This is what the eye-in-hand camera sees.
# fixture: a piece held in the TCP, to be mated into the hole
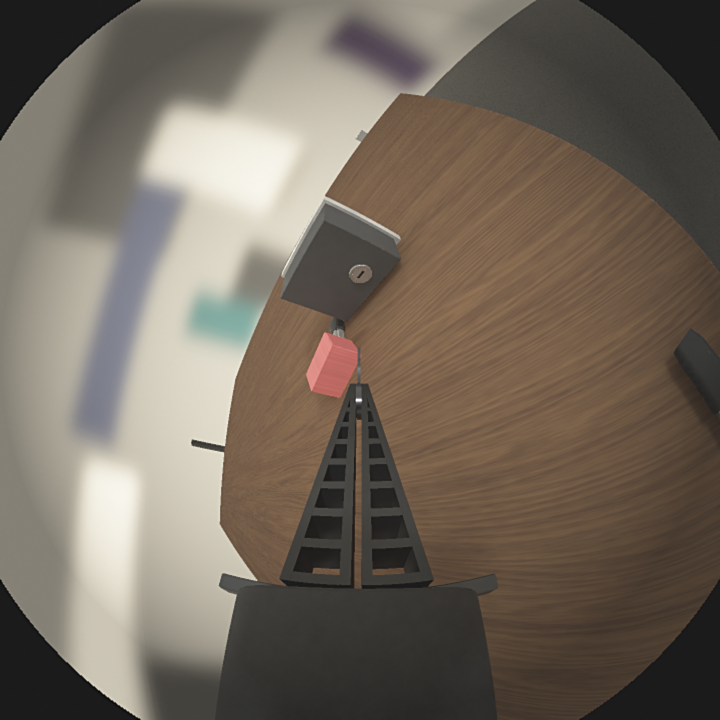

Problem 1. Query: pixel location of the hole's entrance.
(360, 274)
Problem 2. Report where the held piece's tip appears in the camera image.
(358, 348)
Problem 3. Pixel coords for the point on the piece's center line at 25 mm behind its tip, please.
(359, 377)
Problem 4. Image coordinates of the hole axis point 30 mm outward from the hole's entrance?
(363, 296)
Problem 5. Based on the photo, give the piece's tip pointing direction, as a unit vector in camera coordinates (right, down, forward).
[-0.01, -0.77, 0.64]
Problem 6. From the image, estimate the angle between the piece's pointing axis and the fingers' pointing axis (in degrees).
22
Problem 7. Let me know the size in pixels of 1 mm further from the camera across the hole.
0.9
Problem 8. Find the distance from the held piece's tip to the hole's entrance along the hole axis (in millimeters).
82.3
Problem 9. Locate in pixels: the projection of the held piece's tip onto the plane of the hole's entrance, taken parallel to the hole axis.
(352, 277)
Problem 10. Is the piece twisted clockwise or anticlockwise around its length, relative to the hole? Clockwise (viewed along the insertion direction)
anticlockwise
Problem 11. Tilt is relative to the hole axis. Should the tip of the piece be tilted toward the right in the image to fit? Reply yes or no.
no
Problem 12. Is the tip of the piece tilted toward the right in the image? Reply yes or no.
yes
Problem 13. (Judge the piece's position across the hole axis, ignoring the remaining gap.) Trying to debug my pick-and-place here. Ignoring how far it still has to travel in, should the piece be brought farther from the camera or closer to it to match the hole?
Closer
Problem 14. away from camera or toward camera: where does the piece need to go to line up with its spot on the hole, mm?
toward camera, 2.2 mm
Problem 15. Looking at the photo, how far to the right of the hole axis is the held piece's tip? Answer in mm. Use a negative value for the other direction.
-8.2
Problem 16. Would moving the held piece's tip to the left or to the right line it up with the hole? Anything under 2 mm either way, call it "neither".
right
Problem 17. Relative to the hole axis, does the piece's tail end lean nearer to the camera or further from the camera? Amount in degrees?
6° nearer
